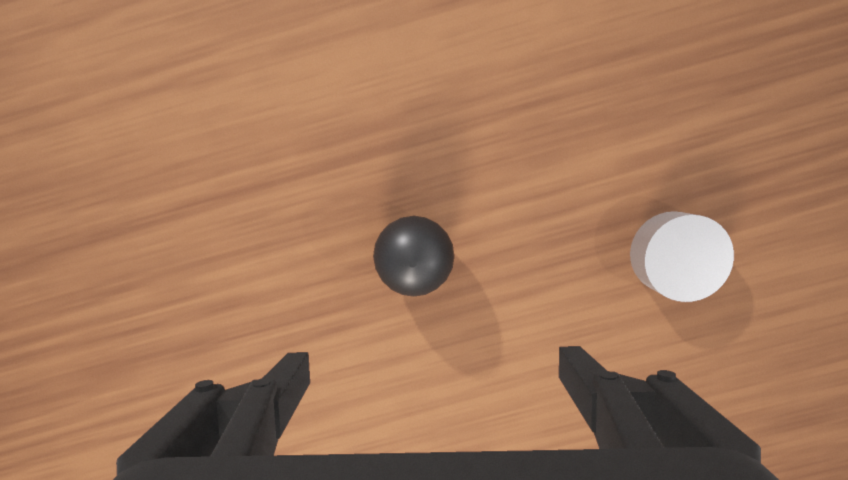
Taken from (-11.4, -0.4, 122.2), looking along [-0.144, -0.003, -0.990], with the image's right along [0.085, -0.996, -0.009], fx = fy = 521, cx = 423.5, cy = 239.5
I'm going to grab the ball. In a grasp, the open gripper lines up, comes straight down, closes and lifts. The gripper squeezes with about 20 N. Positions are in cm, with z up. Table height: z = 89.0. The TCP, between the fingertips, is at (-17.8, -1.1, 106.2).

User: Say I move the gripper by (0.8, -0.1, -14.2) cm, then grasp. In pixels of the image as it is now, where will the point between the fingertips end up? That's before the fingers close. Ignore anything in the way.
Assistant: (434, 259)

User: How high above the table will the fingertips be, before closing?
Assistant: 3.0 cm

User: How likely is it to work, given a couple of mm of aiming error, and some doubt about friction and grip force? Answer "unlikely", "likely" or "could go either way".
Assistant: likely
